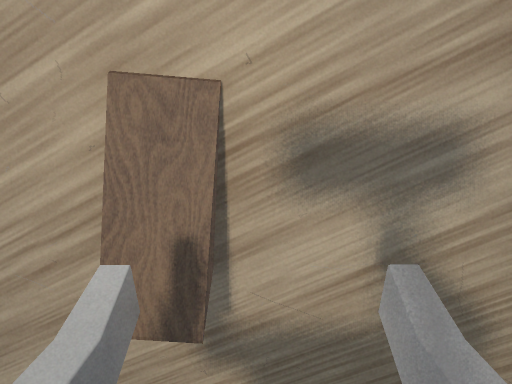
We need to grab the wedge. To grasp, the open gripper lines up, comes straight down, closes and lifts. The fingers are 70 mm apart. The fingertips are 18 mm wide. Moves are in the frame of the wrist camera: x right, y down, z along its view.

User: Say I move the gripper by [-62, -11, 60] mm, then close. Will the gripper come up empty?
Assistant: Yes.

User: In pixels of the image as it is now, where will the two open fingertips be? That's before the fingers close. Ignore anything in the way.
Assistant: [33, 229] and [195, 229]

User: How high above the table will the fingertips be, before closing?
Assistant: 23 mm

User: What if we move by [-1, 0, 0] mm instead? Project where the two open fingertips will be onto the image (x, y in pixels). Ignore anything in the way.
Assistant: [132, 289] and [379, 289]
